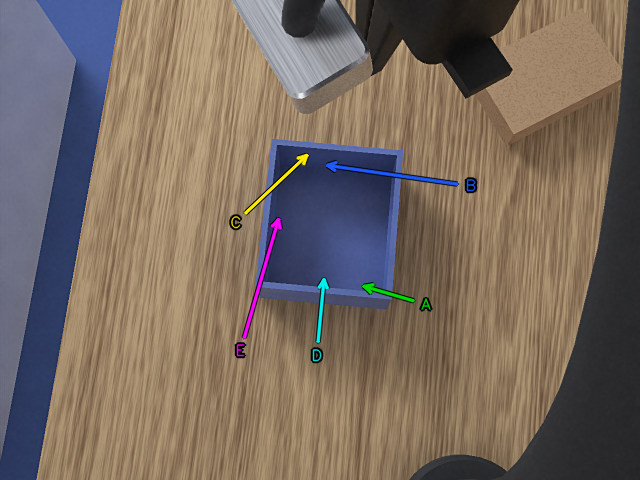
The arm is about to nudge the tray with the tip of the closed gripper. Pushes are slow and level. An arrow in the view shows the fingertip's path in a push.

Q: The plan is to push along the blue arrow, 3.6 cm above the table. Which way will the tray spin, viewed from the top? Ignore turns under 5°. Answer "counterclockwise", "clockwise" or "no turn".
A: counterclockwise
